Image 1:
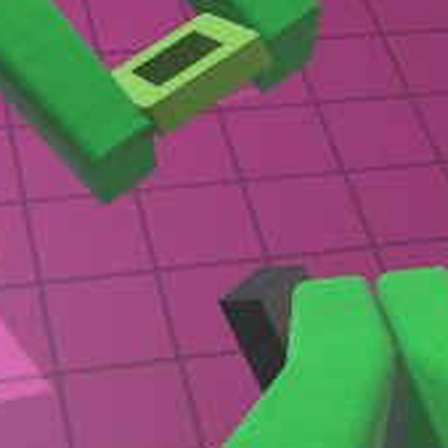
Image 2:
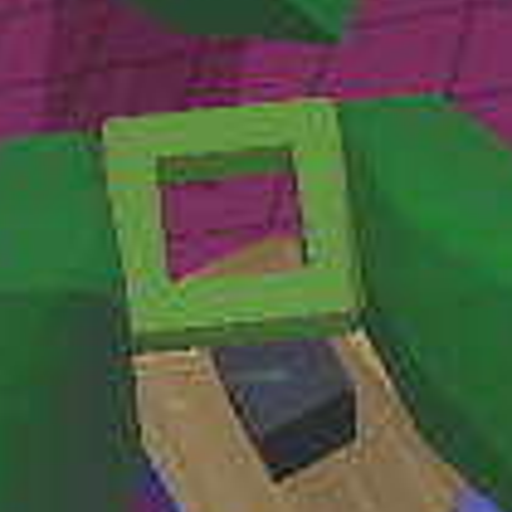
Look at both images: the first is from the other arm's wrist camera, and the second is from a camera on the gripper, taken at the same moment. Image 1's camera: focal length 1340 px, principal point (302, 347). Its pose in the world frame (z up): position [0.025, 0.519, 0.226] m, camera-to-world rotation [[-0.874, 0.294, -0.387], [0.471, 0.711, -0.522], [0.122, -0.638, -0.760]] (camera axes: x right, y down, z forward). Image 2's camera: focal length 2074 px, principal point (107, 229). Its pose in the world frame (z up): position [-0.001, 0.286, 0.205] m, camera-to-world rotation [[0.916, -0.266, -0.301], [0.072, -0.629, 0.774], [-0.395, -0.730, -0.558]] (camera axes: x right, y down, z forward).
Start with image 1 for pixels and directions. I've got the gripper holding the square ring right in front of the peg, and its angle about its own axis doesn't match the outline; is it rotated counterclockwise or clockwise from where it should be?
It's rotated 22° clockwise from where it should be.

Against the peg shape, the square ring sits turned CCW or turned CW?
CW

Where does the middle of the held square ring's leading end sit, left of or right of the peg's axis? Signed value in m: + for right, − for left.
+0.0029

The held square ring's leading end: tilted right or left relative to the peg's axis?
Right

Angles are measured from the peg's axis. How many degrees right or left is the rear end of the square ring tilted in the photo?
2° left.

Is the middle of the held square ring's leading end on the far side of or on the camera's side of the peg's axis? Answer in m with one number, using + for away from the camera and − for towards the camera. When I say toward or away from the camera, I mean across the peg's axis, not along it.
-0.0035

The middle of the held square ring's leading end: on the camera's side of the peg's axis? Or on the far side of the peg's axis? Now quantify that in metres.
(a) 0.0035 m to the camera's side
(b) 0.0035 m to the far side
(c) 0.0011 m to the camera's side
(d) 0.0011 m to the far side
a

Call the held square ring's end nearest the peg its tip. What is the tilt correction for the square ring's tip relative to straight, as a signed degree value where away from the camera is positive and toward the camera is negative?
-12°

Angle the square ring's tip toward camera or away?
toward
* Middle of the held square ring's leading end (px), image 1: (192, 87)
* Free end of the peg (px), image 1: (260, 282)
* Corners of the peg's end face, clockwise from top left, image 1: (217, 301), (260, 266), (304, 264), (260, 299)
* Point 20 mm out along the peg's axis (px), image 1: (197, 151)
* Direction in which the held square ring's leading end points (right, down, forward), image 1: [0.40, 0.74, 0.55]
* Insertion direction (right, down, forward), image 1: [0.40, 0.84, 0.37]
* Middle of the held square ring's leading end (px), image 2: (230, 238)
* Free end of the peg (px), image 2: (280, 364)
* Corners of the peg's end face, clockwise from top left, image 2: (206, 344), (300, 292), (354, 385), (259, 437)
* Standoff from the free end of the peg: 0.0283 m
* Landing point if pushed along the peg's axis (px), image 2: (251, 320)
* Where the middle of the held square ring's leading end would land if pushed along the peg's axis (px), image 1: (283, 281)
